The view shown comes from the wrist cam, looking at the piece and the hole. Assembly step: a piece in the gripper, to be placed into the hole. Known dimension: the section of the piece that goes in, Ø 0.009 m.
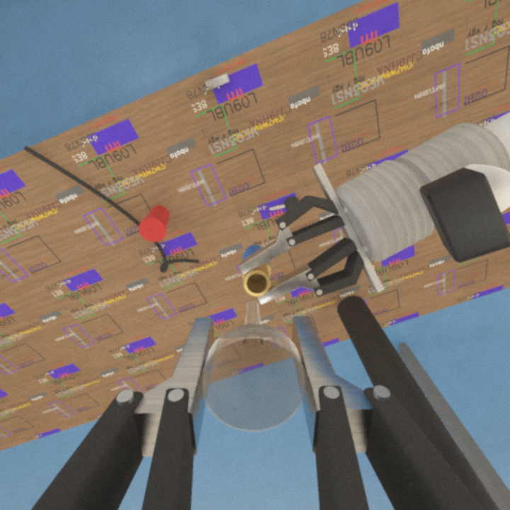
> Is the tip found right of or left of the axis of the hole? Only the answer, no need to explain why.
Left
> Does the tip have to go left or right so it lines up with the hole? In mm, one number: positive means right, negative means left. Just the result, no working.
3
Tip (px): (252, 305)
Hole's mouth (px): (256, 283)
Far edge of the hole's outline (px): (257, 293)
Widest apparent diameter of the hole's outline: 21 px
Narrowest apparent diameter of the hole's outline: 20 px
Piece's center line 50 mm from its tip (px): (253, 346)
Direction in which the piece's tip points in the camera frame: [-0.01, -0.18, 0.98]
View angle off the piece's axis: 20°
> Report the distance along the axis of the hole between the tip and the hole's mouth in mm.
Unclear at this size: about 36 to 59 mm. A closer look would help.
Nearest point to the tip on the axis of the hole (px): (258, 307)
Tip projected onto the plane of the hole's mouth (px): (252, 282)
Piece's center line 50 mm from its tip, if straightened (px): (253, 346)
